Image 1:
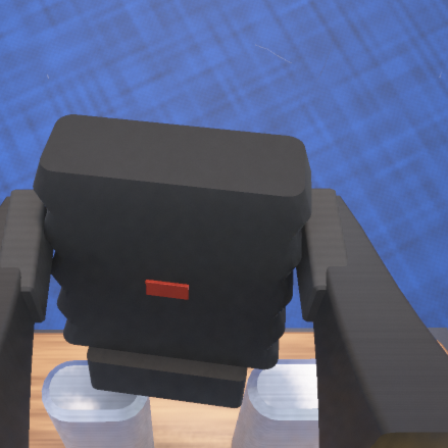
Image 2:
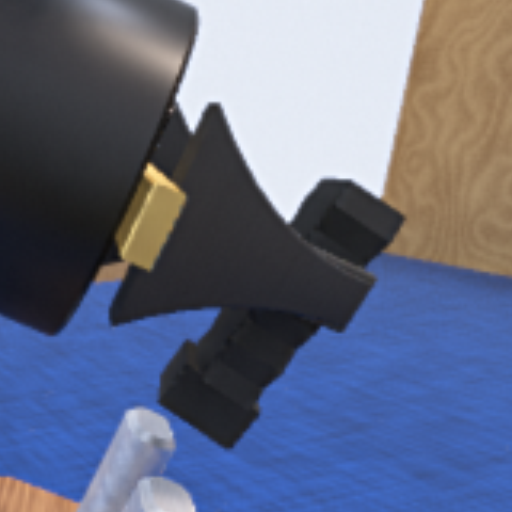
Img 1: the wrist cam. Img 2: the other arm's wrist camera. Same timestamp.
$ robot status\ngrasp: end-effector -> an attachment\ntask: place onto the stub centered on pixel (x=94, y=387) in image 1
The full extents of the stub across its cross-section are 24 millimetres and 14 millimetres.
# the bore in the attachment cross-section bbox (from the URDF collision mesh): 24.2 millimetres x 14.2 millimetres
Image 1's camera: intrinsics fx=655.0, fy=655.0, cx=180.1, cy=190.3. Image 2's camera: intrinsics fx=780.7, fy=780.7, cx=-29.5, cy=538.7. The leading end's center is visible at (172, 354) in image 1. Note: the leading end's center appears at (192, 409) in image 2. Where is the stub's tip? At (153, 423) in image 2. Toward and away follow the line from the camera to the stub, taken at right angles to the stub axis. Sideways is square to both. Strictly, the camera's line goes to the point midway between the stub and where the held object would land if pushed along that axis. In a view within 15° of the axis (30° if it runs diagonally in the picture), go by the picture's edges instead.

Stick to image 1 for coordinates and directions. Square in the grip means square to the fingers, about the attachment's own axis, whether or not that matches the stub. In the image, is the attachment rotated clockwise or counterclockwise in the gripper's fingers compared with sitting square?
clockwise
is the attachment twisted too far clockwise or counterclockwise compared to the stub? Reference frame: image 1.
clockwise
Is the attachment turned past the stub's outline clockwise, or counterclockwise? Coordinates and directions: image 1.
clockwise
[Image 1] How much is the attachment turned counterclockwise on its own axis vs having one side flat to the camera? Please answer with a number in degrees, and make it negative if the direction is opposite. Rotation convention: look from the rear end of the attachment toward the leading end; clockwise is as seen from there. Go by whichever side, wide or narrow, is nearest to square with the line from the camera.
-8.0
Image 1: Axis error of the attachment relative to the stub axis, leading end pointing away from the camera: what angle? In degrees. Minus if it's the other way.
-9.4
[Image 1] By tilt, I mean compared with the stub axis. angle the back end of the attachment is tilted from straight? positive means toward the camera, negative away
-9.4°
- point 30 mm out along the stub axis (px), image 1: (77, 332)
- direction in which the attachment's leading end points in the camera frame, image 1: [-0.01, 0.71, 0.71]
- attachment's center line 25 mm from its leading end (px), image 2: (261, 323)
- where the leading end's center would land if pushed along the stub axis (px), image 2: (169, 451)
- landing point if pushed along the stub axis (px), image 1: (172, 374)
